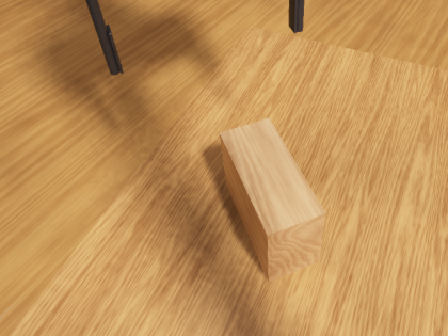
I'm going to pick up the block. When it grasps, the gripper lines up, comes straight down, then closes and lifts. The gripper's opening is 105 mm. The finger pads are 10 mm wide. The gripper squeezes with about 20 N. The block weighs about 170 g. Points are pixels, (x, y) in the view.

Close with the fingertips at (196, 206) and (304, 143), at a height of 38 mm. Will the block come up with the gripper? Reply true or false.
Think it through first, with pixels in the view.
Way in: clear.
The fingers overlap it by 29 mm from their tips.
Width at the pads: 44 mm
Once gripped, the pads press on it about 10° from head-on.
Weight: about 170 g
Center of mass: (269, 197), 24 mm horizontally from the middle of where it's gripped
The pads can hold that.
Answer: true
